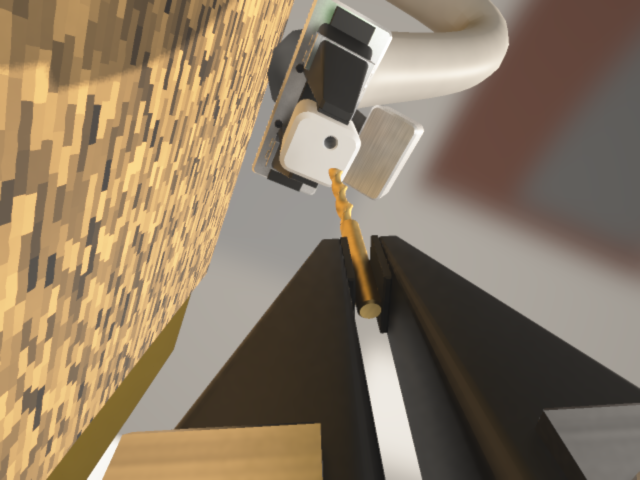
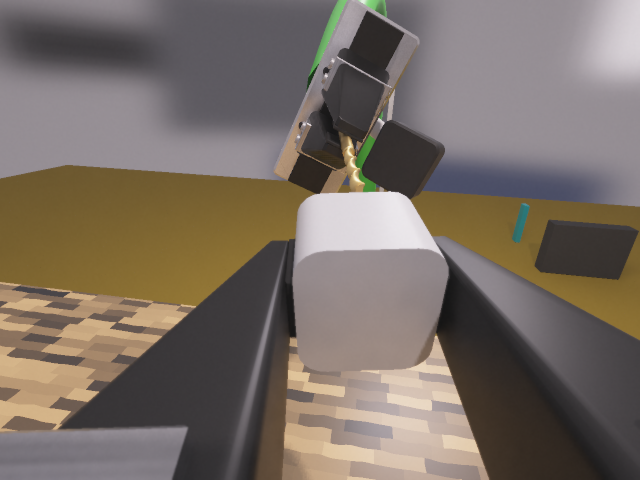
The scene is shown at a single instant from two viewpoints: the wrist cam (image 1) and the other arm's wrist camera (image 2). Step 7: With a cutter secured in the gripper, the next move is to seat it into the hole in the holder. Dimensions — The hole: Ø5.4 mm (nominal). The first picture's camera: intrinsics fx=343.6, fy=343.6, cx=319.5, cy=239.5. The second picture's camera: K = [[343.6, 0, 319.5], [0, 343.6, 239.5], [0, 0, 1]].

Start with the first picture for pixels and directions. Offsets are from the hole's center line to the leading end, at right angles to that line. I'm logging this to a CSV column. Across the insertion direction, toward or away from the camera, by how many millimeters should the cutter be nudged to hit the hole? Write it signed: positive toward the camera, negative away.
1.5

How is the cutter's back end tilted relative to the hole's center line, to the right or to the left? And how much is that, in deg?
1.3° right
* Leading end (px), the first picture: (335, 171)
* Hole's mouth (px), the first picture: (330, 143)
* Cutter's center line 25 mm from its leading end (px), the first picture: (343, 204)
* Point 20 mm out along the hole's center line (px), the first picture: (333, 160)
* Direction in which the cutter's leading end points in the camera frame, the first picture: [-0.06, -0.55, 0.83]
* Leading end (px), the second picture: (359, 191)
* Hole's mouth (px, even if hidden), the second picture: (377, 237)
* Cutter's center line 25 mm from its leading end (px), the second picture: (351, 163)
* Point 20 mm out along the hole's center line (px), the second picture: (365, 202)
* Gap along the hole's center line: 2.63 cm
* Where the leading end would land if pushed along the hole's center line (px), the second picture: (371, 234)
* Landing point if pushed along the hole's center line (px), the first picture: (330, 146)

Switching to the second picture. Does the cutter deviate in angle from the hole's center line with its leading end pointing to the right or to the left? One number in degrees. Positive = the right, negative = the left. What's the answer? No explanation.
-1.0
